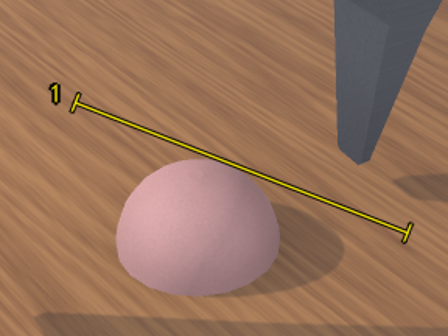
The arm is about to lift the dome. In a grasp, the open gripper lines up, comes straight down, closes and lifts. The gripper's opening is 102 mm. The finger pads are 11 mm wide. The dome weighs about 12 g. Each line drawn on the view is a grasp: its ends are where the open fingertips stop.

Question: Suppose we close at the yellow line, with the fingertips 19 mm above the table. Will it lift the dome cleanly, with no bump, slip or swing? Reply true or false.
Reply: false
